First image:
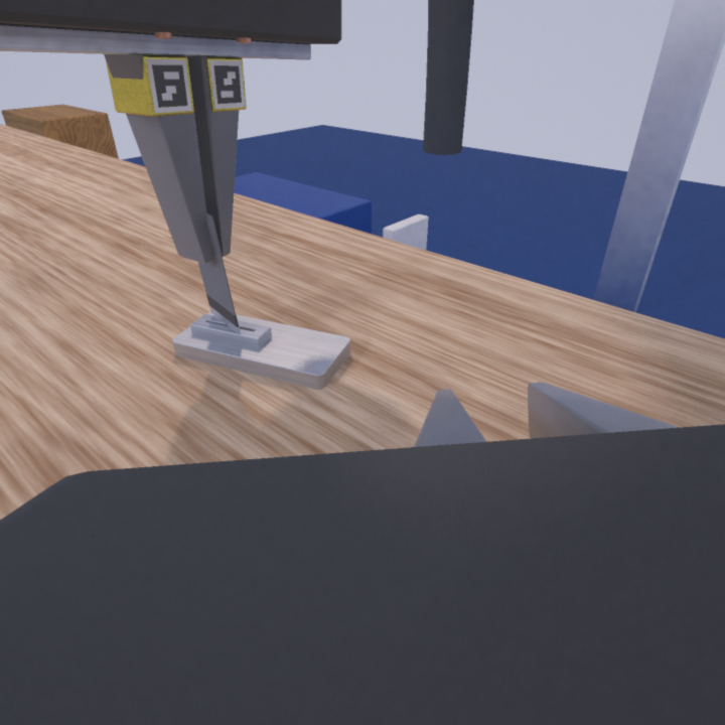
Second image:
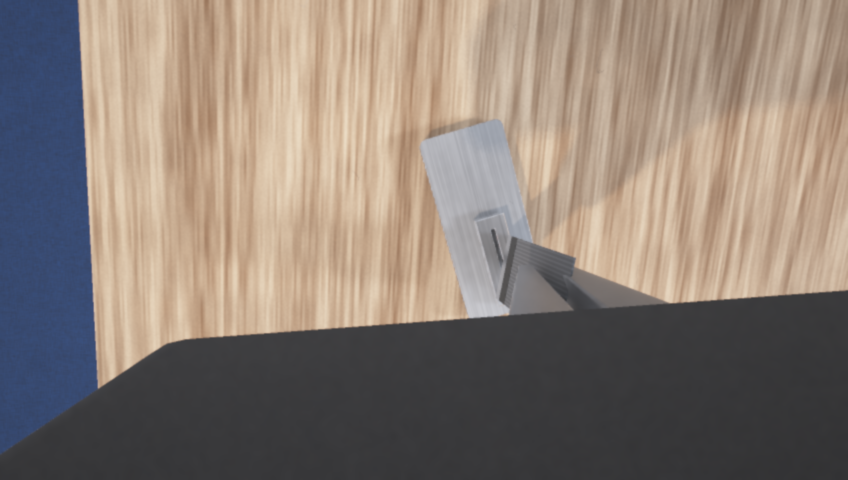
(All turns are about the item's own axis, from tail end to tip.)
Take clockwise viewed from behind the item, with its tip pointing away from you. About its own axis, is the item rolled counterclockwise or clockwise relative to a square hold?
Clockwise
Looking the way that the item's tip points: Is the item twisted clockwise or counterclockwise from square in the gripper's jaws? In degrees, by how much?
Clockwise, 15°
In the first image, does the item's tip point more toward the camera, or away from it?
Away
